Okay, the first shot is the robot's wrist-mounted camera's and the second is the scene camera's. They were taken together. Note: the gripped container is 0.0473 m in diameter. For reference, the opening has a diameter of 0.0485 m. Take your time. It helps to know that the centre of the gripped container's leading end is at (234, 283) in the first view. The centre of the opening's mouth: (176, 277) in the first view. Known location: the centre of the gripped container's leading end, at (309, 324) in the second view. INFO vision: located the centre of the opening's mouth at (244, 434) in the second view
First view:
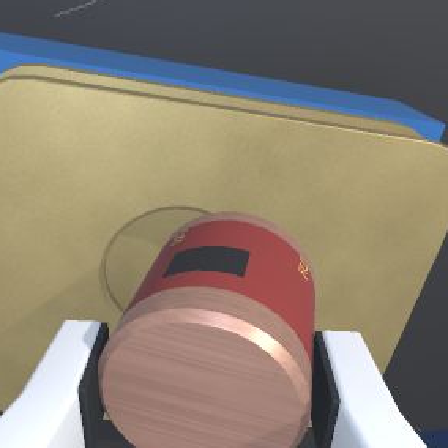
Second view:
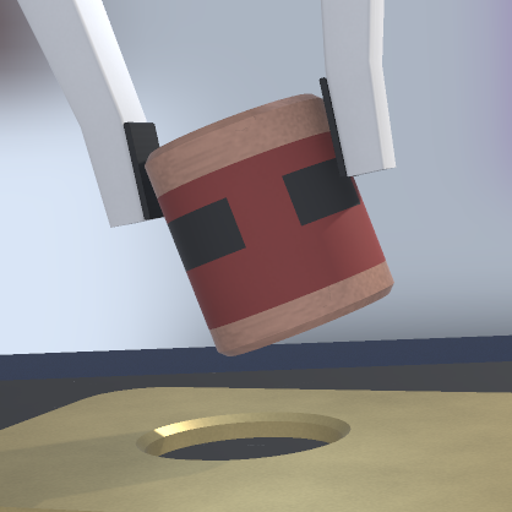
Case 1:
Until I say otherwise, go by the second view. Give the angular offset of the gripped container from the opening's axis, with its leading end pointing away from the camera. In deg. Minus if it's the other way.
-5
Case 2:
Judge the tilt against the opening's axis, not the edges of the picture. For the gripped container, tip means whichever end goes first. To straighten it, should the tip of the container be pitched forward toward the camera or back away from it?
The tip should be pitched back away from the camera.
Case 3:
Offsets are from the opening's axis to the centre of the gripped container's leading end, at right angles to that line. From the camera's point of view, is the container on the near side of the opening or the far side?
The far side.
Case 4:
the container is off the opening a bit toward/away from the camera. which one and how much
away, 7.2 mm
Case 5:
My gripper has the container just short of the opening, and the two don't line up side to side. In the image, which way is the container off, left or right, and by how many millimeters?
Right, 17.5 mm
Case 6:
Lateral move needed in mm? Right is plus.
-17.5 mm
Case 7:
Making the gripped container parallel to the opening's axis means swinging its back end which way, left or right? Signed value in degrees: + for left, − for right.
-18
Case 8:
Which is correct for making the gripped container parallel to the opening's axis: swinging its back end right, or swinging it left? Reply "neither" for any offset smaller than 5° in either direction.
right
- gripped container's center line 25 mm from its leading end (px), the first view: (220, 331)
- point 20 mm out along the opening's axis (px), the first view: (181, 308)
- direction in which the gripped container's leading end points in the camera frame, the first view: [0.20, -0.51, 0.83]
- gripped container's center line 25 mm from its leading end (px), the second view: (273, 231)
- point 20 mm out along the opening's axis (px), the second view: (239, 354)
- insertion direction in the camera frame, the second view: [0.04, 1.00, 0.09]
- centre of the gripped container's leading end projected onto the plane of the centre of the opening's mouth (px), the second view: (314, 423)
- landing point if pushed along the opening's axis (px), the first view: (220, 245)
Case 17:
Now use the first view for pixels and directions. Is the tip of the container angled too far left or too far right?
Too far right
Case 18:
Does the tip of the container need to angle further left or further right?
Further left
